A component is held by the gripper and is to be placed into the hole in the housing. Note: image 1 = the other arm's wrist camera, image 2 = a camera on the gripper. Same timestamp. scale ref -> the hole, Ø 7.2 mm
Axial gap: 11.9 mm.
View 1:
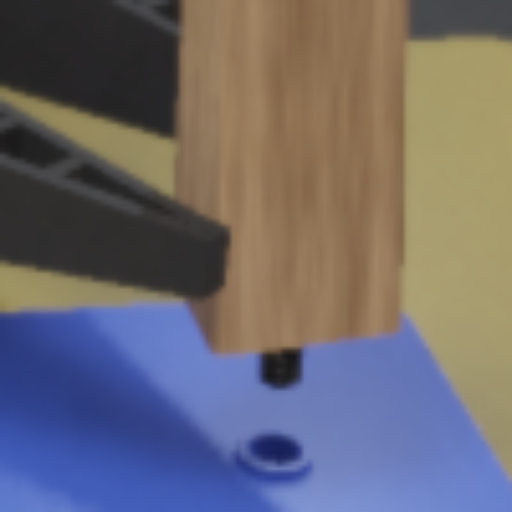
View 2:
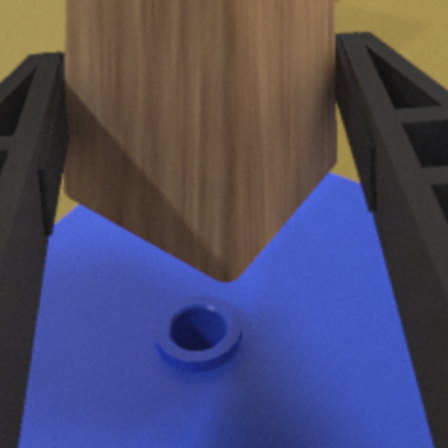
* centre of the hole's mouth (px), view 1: x=274, y=448
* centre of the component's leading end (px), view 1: x=280, y=378
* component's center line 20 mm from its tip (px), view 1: x=284, y=239
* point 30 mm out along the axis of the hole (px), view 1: x=305, y=252
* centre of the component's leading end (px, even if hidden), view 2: x=203, y=247
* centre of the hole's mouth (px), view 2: x=197, y=327
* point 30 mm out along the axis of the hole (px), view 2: x=184, y=122
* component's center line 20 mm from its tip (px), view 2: x=203, y=117
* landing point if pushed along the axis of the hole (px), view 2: x=208, y=326
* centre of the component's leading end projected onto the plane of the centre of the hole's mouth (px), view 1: x=269, y=452
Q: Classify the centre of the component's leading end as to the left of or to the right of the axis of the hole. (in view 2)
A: right
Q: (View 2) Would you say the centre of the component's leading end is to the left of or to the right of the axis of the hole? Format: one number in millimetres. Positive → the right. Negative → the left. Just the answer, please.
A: 1
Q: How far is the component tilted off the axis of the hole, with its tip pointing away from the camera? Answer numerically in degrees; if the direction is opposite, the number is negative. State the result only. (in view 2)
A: 5.6
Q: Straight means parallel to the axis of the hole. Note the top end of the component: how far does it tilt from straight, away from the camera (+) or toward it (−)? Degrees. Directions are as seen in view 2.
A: -5.6°
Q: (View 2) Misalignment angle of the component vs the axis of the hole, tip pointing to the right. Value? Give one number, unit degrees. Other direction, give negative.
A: -2.4
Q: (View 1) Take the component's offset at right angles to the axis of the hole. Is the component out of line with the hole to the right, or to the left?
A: left
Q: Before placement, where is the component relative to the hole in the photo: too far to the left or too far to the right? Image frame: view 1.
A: It's too far to the left.
